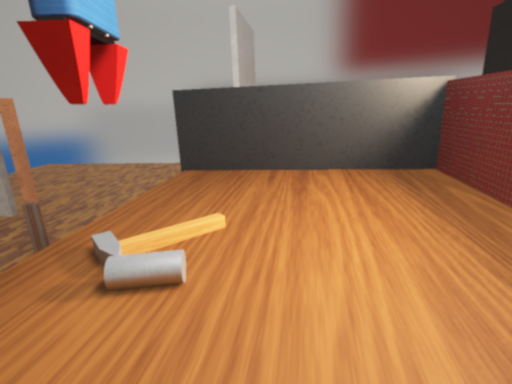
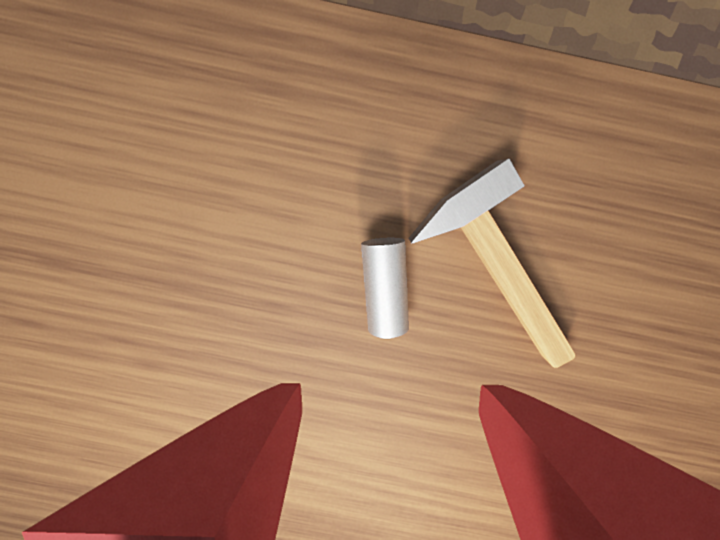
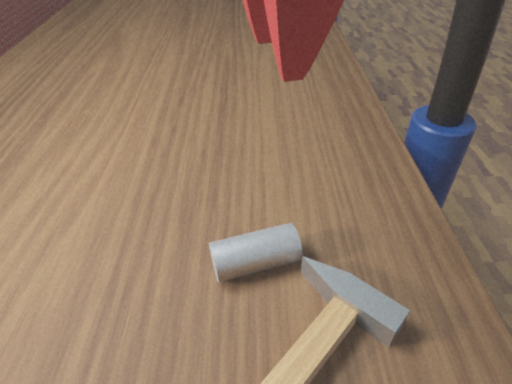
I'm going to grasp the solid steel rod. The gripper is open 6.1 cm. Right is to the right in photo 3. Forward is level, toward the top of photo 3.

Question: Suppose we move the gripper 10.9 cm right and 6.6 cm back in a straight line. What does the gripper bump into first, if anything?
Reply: Nothing
